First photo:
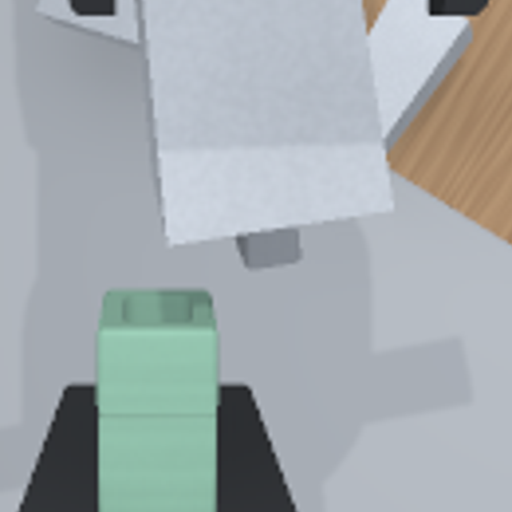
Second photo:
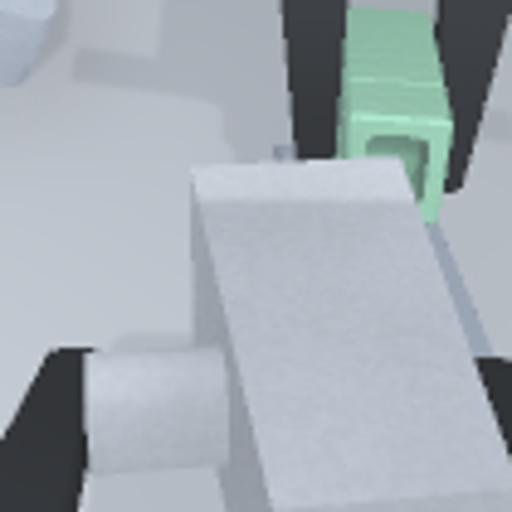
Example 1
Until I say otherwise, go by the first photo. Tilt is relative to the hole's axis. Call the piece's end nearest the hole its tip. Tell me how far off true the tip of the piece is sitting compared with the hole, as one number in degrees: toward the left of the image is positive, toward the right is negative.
-8°

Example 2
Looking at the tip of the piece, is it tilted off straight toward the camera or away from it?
Away

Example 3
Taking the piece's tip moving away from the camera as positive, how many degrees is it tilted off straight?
8°

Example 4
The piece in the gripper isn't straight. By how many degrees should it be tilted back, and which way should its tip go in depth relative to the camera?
8°, tip toward the camera

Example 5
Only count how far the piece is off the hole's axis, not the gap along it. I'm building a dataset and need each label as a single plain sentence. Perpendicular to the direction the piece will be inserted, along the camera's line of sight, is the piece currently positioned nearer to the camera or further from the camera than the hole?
It is positioned further from the camera.

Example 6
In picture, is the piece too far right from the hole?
Yes
